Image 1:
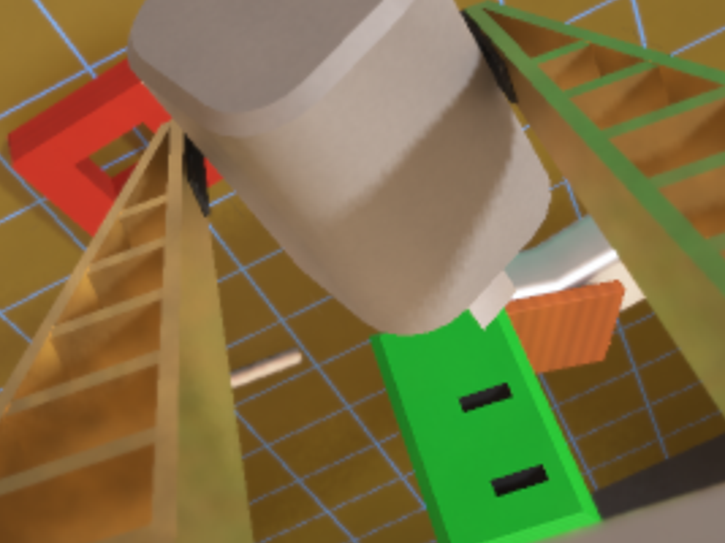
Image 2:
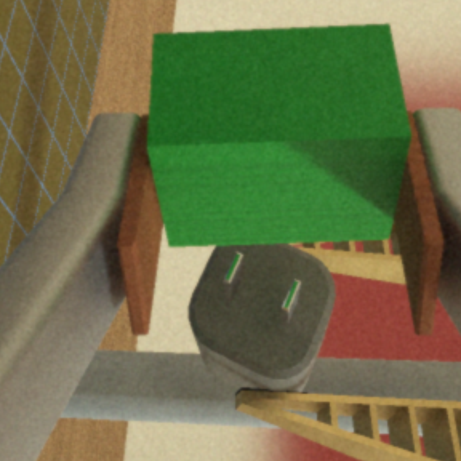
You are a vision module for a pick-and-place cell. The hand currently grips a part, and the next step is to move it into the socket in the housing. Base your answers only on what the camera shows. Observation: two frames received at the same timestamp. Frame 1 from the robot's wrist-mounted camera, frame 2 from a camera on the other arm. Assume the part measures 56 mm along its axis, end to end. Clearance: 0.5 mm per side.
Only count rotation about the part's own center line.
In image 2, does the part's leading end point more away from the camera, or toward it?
Toward
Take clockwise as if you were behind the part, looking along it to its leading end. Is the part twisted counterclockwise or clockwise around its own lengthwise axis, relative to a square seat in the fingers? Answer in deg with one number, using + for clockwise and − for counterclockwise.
-27
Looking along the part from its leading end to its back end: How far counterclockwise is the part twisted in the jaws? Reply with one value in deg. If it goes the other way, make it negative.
-27
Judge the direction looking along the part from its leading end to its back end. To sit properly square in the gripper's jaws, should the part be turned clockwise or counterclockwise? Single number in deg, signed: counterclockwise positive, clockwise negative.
27
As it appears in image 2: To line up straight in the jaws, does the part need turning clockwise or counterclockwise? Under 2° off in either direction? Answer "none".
Counterclockwise
